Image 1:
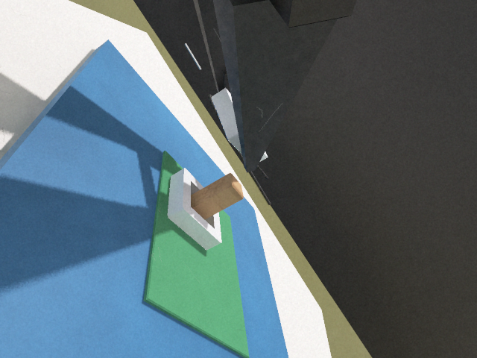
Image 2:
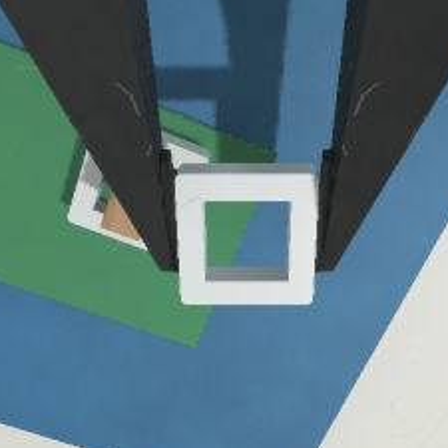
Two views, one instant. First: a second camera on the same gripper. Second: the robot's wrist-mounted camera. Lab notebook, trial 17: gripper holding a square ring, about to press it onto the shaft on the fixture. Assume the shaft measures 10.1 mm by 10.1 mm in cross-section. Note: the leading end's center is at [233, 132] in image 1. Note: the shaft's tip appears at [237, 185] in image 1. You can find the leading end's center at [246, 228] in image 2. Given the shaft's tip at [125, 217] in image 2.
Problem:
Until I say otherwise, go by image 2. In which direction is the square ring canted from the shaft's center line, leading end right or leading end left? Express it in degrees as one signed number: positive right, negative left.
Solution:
0.0
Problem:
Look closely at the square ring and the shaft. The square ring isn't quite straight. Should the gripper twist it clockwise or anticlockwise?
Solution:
clockwise
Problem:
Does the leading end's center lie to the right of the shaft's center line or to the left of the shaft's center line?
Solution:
right
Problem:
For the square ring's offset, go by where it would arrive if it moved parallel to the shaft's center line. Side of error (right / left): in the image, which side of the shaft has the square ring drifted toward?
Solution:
Right
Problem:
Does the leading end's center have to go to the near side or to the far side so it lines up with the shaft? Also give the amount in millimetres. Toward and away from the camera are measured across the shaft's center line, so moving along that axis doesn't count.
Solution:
7.3 mm to the far side
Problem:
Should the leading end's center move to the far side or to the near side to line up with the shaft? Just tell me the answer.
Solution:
far side
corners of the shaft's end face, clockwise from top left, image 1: [231, 173], [241, 184], [243, 196], [233, 185]
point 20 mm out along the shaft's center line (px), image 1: [273, 164]
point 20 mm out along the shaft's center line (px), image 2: [111, 248]
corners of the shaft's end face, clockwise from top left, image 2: [112, 194], [148, 207], [137, 239], [102, 226]
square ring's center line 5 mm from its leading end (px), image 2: [246, 236]
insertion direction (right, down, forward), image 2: [0.00, -0.50, 0.86]
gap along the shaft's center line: 7.7 mm
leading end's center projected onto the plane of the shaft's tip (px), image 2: [246, 217]
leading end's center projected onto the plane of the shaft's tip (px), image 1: [220, 139]
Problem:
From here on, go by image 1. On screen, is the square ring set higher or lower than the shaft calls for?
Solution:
higher
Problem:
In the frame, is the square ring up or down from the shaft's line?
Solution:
It's up from the line in the frame.
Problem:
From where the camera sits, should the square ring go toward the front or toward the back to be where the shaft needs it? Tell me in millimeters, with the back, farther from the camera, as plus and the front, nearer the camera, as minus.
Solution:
-17.1 mm
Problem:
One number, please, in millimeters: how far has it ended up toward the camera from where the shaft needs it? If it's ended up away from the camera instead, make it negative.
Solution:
-17.1 mm
